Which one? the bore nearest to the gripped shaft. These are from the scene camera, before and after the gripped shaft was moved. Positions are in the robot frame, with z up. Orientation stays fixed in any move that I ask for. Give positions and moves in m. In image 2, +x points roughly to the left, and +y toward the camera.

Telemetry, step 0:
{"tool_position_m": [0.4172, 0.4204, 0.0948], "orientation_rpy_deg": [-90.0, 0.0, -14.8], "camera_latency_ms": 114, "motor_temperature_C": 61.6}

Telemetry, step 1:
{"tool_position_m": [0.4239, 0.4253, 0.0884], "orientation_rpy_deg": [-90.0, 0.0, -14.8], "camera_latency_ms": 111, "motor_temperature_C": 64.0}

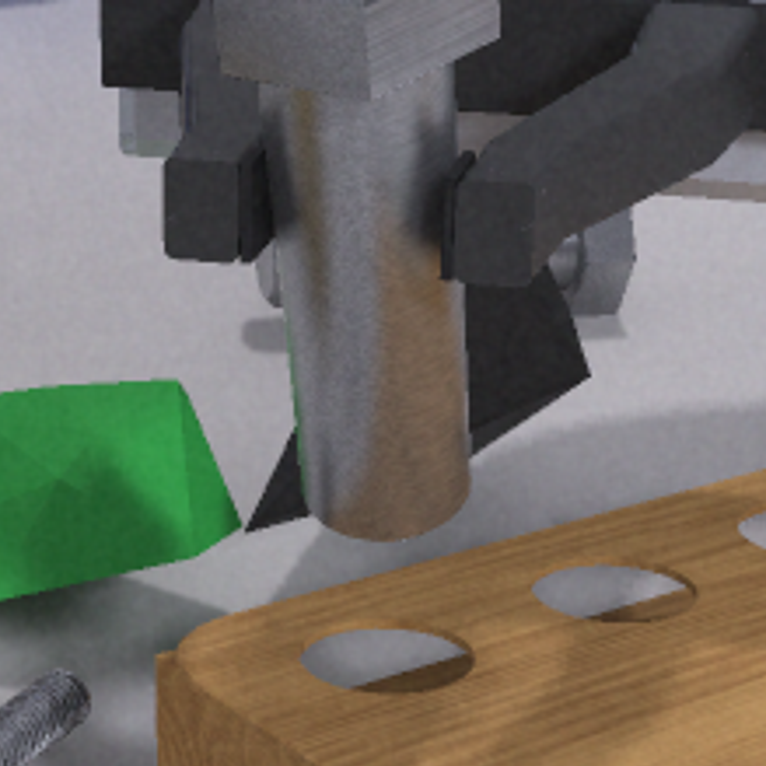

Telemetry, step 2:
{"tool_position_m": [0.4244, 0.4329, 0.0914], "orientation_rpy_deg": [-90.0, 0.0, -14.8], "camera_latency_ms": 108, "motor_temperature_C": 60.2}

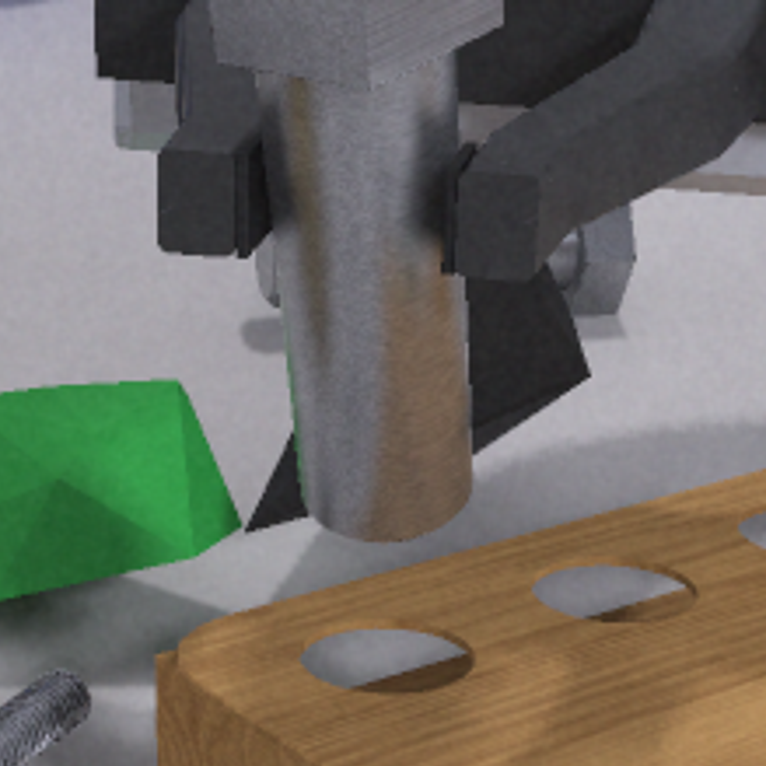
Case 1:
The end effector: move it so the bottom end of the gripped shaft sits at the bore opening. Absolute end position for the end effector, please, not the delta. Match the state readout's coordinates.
[0.4235, 0.4296, 0.0653]
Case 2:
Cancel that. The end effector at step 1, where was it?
[0.4239, 0.4253, 0.0884]
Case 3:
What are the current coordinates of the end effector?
[0.4244, 0.4329, 0.0914]
